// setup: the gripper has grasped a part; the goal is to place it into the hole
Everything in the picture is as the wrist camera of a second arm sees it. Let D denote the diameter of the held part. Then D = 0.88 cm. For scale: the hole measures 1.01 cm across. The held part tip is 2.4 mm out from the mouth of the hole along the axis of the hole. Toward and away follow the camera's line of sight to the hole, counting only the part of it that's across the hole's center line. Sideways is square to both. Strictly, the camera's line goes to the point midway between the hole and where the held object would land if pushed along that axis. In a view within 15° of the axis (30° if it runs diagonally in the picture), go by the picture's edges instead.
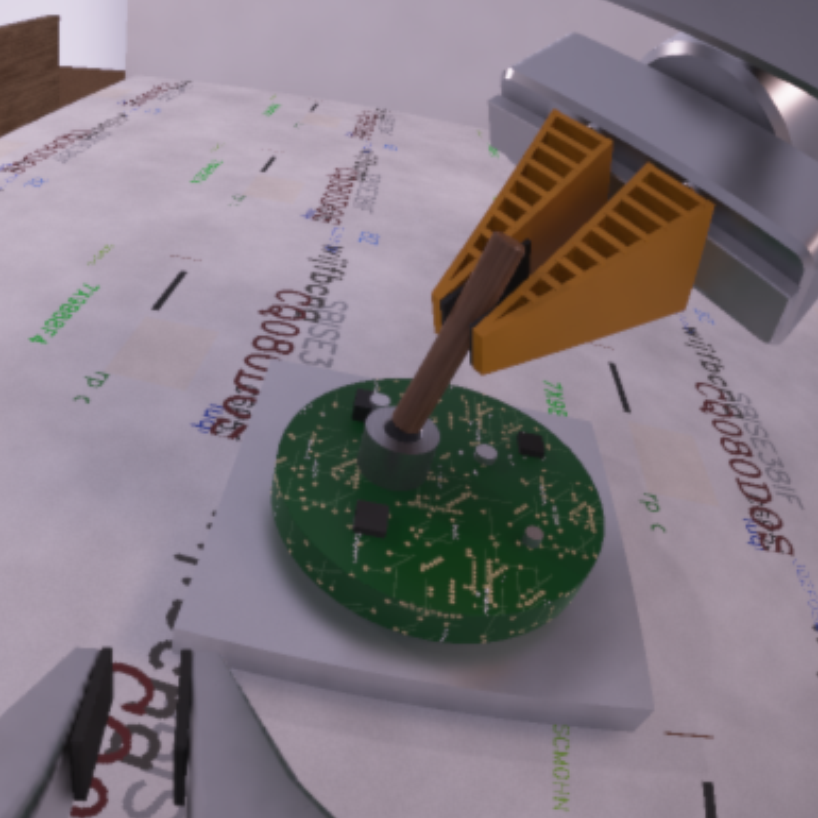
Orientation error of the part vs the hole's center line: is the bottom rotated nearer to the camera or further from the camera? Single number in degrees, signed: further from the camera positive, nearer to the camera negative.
-7.0

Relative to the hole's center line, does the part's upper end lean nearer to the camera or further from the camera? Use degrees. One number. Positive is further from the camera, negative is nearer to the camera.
7.0

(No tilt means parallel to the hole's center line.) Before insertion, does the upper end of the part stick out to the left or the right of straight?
right

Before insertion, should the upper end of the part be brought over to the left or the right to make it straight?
left

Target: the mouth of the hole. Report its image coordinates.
x=403, y=429

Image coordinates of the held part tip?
x=405, y=424

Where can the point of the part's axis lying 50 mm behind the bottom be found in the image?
x=499, y=261

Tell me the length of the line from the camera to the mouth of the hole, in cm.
19.3 cm

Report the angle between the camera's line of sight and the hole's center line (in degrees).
54.0°

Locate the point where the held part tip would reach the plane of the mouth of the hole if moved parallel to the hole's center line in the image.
x=403, y=431
